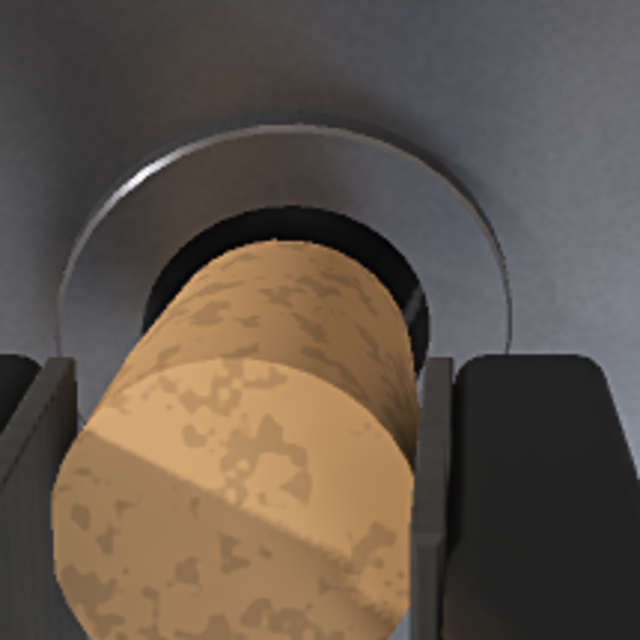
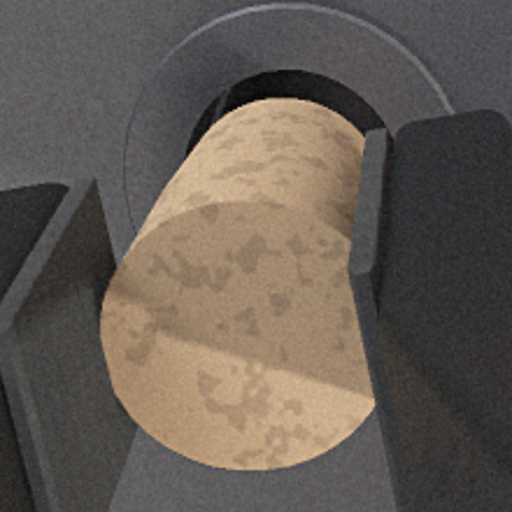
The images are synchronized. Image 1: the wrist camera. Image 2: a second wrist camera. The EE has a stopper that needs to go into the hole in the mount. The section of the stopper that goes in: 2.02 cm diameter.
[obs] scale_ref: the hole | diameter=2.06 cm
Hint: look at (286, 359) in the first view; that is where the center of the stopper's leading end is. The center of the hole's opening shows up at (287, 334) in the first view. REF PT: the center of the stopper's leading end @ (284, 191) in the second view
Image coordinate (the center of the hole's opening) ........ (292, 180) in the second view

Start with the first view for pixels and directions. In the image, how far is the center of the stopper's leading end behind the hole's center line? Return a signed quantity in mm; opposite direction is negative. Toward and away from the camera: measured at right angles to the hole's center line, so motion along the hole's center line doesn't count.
0.1
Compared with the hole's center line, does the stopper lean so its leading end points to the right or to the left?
Right
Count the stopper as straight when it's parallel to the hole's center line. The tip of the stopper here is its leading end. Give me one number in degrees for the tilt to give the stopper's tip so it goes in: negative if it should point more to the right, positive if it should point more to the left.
+6°
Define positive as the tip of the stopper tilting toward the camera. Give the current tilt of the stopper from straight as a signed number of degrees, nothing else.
-7
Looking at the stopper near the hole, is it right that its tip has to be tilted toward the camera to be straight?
Yes
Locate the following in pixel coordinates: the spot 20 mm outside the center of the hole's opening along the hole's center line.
(282, 516)
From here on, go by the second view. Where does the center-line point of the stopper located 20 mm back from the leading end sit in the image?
(252, 318)
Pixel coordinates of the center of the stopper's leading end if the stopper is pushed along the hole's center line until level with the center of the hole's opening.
(292, 179)
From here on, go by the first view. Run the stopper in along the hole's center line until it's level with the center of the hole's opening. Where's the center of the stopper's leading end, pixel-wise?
(286, 335)
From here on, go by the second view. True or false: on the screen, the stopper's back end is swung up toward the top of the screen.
False
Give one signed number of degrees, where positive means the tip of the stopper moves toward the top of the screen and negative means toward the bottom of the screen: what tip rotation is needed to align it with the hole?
-6
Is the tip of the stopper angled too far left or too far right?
Too far left
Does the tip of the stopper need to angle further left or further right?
Further right
